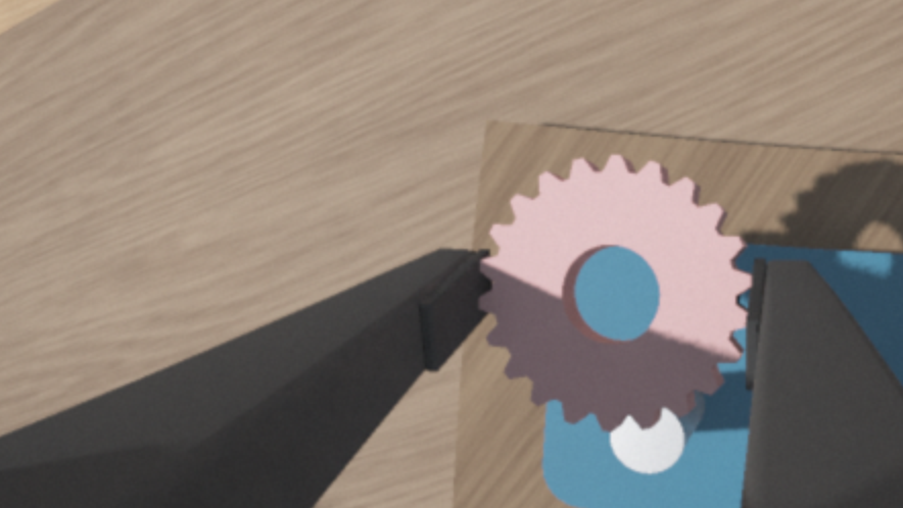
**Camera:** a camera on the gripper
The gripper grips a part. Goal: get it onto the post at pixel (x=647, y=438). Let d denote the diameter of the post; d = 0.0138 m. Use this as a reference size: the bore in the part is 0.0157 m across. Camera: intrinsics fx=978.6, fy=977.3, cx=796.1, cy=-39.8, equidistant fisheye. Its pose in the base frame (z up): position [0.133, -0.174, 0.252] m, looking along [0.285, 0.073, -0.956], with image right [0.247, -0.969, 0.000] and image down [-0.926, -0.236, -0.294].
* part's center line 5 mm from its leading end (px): (615, 293)
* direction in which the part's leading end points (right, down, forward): [0.03, 0.31, 0.95]
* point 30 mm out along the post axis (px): (618, 472)
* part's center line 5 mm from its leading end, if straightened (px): (616, 294)
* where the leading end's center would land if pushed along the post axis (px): (644, 288)
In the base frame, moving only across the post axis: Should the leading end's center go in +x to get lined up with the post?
no
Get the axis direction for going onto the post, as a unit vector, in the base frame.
[0.00, 0.00, -1.00]
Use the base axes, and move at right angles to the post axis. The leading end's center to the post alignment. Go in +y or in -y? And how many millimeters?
-y, 8 mm
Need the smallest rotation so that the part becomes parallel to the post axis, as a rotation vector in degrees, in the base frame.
[2, 0, 0]
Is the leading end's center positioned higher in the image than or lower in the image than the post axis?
higher
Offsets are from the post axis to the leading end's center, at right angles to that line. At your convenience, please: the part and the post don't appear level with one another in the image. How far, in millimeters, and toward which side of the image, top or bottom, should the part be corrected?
Toward the bottom, 29 mm
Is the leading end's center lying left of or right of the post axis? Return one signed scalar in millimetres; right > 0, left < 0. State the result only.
-1
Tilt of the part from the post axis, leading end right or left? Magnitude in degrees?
right, 2 degrees
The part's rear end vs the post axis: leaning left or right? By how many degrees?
left, 2 degrees
